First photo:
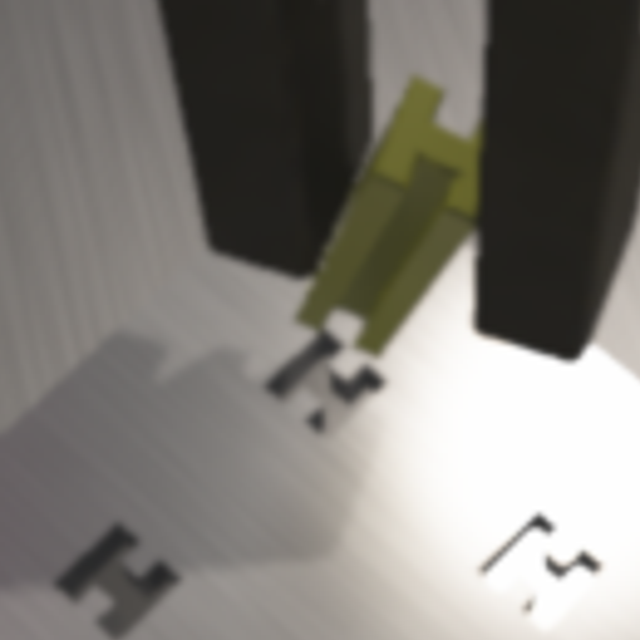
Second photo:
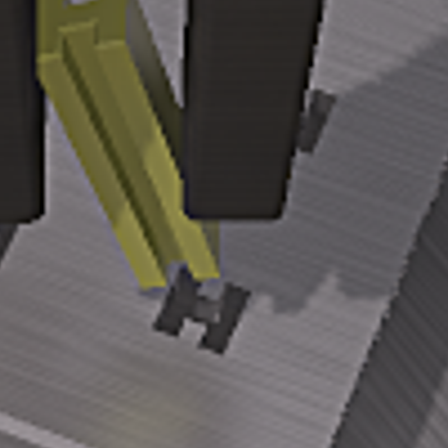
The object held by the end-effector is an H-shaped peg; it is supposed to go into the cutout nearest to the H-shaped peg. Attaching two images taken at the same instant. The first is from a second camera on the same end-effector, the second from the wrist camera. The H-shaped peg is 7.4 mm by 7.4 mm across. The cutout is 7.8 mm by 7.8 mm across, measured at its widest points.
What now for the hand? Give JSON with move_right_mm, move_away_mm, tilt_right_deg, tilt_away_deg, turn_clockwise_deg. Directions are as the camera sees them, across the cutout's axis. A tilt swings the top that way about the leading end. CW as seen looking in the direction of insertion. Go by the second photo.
{"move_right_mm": 2.5, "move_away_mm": 1.3, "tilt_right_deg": 17, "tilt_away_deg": -5, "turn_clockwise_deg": 23}

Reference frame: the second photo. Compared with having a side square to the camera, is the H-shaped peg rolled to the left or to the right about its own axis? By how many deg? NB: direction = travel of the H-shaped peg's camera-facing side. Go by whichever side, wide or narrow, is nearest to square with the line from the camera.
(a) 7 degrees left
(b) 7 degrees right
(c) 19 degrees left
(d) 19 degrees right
c
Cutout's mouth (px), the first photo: x=325, y=383
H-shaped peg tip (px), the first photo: x=352, y=300
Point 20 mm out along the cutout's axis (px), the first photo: x=312, y=261
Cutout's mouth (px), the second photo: x=202, y=310
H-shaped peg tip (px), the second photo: x=181, y=251
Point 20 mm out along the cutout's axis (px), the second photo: x=213, y=209
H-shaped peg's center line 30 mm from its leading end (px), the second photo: x=85, y=30
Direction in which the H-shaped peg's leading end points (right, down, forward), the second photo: [0.30, 0.41, 0.86]
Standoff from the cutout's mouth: 14 mm
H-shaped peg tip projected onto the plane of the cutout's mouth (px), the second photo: x=176, y=318
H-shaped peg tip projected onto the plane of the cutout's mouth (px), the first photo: x=358, y=383

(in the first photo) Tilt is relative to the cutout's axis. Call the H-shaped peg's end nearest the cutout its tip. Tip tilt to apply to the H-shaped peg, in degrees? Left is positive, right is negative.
-12°

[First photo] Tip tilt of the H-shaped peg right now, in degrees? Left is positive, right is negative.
+12°
